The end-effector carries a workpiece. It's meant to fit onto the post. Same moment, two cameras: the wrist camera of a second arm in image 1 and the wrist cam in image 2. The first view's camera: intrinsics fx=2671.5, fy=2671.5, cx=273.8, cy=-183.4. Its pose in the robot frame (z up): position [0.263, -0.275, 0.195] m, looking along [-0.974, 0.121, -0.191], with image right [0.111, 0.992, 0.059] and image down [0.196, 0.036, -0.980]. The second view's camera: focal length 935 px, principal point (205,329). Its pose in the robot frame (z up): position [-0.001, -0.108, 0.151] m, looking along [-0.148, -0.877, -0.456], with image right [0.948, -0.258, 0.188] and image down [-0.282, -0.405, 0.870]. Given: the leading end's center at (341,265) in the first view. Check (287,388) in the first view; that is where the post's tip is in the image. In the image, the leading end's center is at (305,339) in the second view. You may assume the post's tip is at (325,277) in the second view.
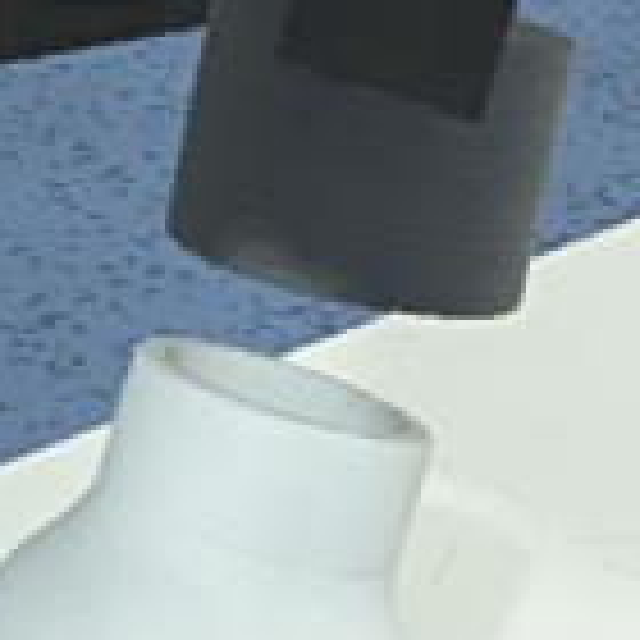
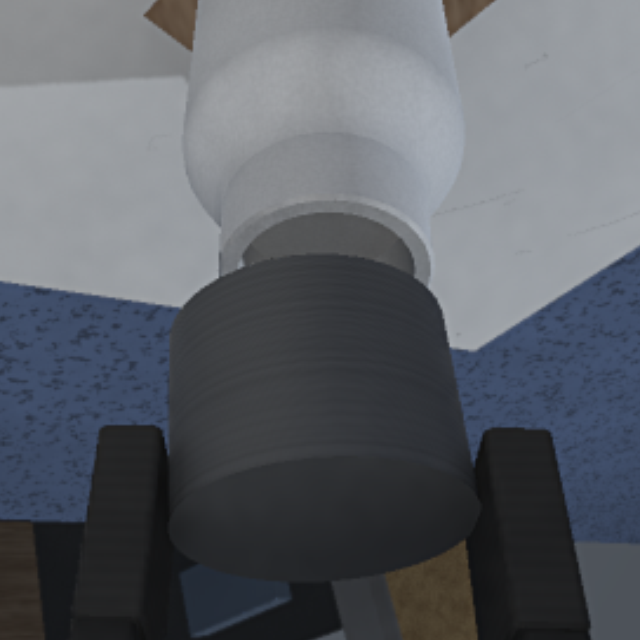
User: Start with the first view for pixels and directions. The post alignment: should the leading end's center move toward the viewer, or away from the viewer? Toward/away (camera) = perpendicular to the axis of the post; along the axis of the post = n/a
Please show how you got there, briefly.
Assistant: The first view: leading end at (341,265), post at (287,388)
The second view: leading end at (305,339), post at (325,277)
Let g be the gap along the axis, d the offset away from the first view's camera, and s the offset to the right in the first view
s ≈ 1.7 mm
In the first view it looks 14.2 mm out along the axis: 0.98 g + 0.17 d = 14.2
In the second view it looks -3.2 mm across the axis (right is positive): -1.0 d + 0.05 s = -3.2
Solving: g = 13.9 mm, d = 3.3 mm
Answer: toward

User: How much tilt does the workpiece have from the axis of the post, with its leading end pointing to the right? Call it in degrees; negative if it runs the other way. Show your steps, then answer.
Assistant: Leading end at (341,265)
10 mm back along its center line: (361,175)
If it were straight, that would be at (369,176)
The difference has a component of 8.2 px to the left
At about 9.28 px/mm, that's 8.2 / 9.28 = 0.9 mm
Its back end leans asin(0.9 / 10) = 5° that way, so its leading end points to the right
Answer: 5

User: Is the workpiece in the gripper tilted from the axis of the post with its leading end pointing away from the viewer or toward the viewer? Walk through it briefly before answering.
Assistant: If it were straight, the workpiece would be seen about 83° from end-on
It's seen about 79° from end-on
Its back end leans 83 - 79 = 4° toward the viewer, so its leading end points away from the viewer
Answer: away

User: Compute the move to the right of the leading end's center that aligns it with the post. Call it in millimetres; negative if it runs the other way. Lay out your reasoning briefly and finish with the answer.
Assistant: Leading end at (341,265), post at (287,388)
Gap along the axis ≈ 13.9 mm
Pushed straight on, it lands at (303,388)
Its miss has a component of 15.8 px to the right
Scale that way ≈ 9.33 px/mm
Offset = 15.8 / 9.33 = 1.7 mm
Answer: -1.7
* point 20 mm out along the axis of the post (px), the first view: (342,209)
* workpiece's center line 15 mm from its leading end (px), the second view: (313,430)
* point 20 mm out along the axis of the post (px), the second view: (328,380)
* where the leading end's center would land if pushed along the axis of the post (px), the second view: (304,269)

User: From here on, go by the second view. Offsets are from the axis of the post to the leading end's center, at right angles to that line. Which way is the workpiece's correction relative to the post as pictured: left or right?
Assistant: Right

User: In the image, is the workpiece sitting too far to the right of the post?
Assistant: No

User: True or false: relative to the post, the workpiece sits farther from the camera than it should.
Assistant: False

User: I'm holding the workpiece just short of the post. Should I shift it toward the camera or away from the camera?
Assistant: I should shift it away from the camera.
